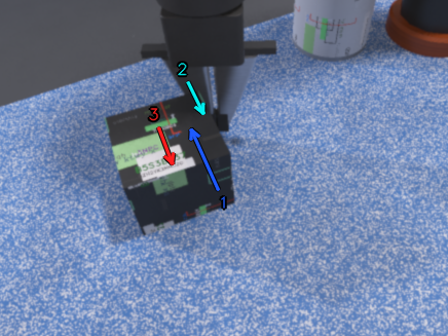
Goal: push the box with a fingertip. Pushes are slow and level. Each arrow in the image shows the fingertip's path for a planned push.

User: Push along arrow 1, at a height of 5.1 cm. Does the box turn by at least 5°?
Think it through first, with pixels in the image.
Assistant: The push goes from (218, 189) to (191, 130).
In the image, it goes mostly up.
The center of mass is at (171, 161). Projected to the push's height, it's at (166, 139).
The push's line passes right of the center of mass.
Pushing up, right of the center of mass, turns it counterclockwise.
Answer: Yes.
